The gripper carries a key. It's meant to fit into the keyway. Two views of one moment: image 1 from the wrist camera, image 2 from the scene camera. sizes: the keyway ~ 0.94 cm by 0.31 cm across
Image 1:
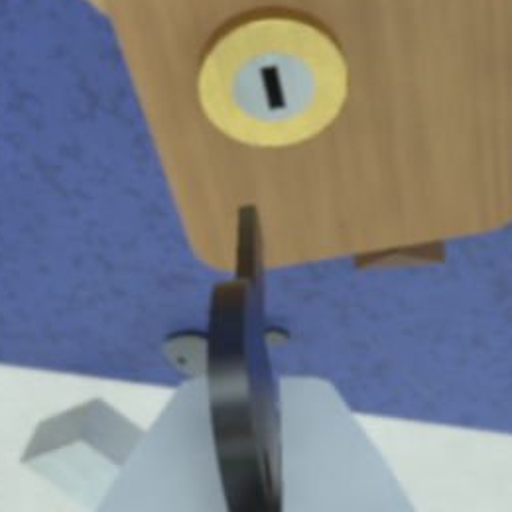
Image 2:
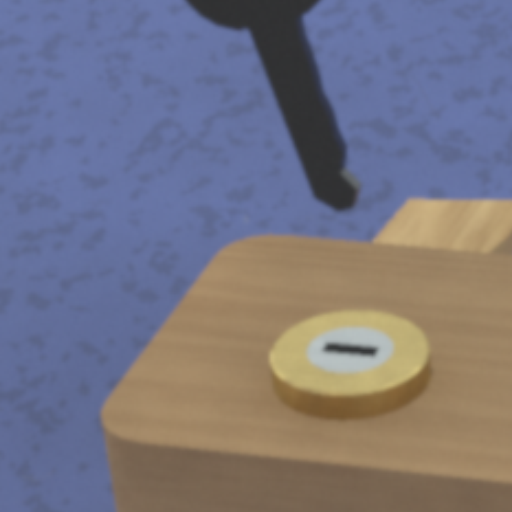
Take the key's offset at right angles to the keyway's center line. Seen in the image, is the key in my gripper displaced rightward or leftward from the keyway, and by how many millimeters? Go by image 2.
Rightward, 1.2 mm

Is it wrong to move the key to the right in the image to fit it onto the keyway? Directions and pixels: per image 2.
Yes

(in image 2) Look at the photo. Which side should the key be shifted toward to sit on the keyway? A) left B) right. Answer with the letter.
A

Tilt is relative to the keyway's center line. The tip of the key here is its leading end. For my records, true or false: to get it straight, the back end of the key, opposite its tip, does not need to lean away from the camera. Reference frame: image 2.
True

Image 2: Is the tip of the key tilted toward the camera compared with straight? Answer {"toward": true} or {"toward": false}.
{"toward": true}

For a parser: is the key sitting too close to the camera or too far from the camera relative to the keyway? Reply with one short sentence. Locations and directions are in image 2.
It is too close to the camera.

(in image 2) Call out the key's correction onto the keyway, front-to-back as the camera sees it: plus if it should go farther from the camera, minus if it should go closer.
+6.1 mm

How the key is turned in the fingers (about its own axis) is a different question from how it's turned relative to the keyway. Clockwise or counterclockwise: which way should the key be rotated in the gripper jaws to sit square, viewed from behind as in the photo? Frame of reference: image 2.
Clockwise

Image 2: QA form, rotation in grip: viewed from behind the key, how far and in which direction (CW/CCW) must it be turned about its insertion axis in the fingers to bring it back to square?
10.1° CW

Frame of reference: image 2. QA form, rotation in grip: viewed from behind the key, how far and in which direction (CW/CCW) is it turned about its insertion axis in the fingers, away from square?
10.1° CCW

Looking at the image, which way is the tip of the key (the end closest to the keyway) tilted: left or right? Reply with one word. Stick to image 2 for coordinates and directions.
right

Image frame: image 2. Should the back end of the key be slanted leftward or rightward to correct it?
It should be slanted rightward.
